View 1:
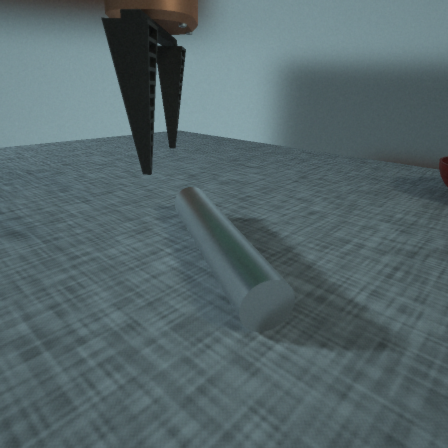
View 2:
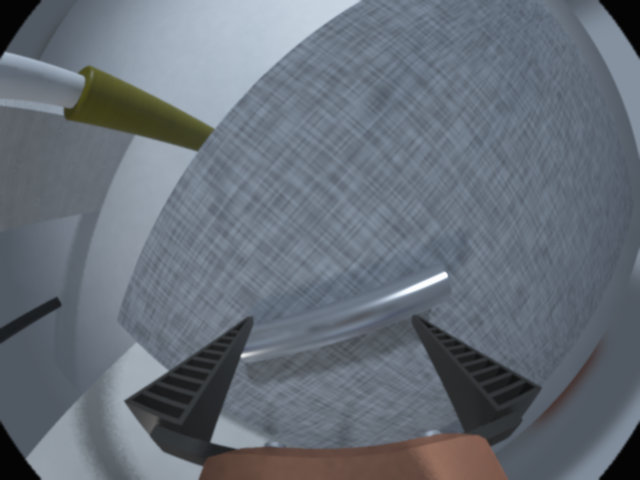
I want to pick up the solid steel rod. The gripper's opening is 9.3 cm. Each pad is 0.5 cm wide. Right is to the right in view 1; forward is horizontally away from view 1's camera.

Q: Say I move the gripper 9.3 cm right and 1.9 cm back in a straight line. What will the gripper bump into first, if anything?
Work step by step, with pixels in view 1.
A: Path of the gripper's tip: (162, 158) to (286, 166)
Height above the table: 9.1 cm to 9.1 cm
Nothing is in the way.
Answer: Nothing
